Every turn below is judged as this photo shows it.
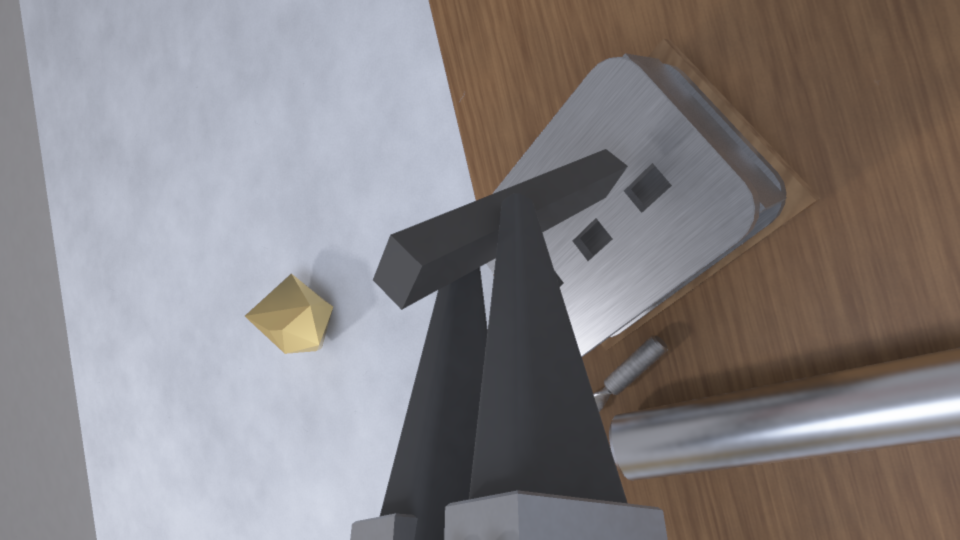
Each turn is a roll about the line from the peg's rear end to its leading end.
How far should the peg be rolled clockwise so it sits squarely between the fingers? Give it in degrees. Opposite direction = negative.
20
